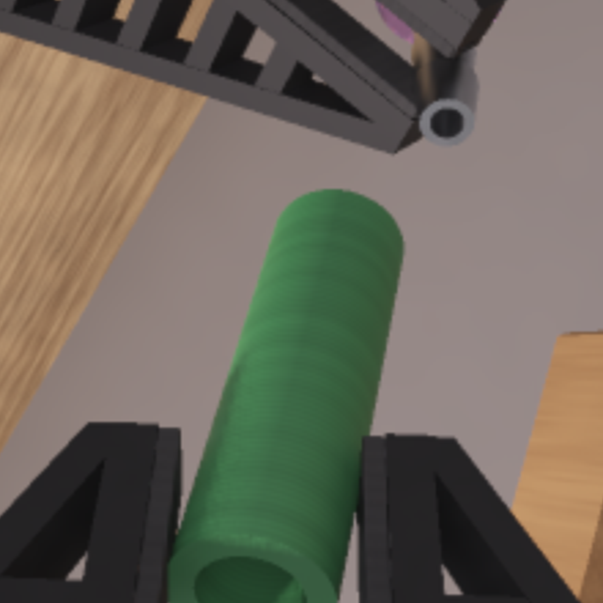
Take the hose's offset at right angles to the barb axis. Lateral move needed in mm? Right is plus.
10 mm

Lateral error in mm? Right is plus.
-10 mm

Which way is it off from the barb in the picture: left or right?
Left

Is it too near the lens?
Yes

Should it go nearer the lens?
No

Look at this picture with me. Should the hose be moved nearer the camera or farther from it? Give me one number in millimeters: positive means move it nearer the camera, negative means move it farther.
-2 mm

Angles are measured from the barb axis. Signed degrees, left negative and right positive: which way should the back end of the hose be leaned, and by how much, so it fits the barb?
+6°

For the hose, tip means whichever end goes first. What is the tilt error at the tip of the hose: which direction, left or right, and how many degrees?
Right, 6°

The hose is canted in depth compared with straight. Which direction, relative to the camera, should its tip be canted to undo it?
Toward the camera

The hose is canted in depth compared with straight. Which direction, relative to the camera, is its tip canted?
Away from the camera

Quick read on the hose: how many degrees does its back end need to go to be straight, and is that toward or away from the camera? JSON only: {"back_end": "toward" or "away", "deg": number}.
{"back_end": "away", "deg": 2}
